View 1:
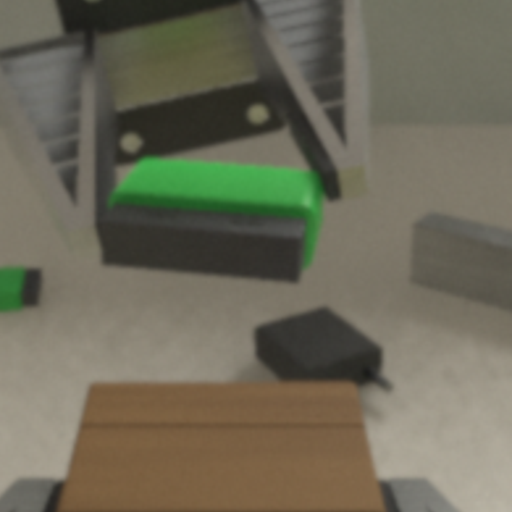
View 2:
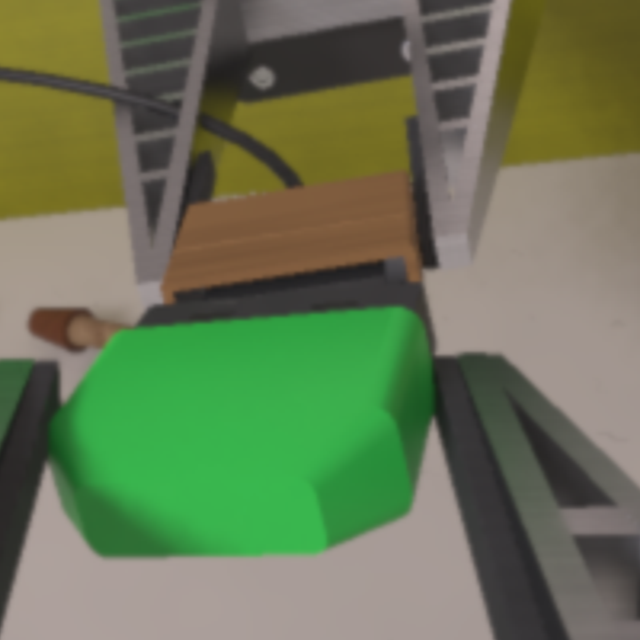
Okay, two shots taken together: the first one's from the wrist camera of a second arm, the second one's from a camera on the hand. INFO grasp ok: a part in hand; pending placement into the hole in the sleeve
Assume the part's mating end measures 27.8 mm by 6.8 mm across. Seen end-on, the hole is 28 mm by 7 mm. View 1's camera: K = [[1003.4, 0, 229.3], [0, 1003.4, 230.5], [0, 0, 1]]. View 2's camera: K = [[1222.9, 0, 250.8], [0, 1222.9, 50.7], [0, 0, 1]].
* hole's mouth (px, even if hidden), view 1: (222, 419)
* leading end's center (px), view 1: (198, 252)
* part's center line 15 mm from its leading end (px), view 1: (218, 214)
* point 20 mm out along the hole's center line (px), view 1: (223, 339)
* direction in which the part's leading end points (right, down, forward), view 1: [-0.17, 0.36, -0.91]
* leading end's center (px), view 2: (289, 323)
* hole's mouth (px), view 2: (292, 300)
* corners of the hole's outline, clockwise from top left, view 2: (172, 291), (403, 255), (414, 309), (185, 343)
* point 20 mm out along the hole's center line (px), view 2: (280, 391)
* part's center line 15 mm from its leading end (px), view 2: (247, 412)
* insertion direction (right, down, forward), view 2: [0.10, -0.27, 0.96]
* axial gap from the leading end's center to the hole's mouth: 25.5 mm
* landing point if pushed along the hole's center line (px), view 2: (303, 216)
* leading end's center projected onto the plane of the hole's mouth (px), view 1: (191, 339)

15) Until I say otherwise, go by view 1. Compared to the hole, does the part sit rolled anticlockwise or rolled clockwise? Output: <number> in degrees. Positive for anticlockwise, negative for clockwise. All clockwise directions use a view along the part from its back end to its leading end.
+1.3

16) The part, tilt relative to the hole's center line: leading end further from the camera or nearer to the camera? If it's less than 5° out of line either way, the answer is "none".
none

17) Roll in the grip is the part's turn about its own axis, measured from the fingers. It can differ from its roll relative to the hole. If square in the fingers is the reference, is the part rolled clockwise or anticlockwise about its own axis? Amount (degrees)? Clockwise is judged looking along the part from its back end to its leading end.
13.1° anticlockwise

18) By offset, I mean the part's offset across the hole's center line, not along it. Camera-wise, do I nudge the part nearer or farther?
farther

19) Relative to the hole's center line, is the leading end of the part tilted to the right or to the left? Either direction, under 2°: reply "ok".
left

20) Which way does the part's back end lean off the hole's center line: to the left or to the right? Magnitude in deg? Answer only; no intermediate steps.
10.0° right

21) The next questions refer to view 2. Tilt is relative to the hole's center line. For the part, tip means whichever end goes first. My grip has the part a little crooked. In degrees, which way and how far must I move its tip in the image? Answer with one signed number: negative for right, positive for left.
9.6°

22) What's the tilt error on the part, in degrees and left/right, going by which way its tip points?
9.6° right
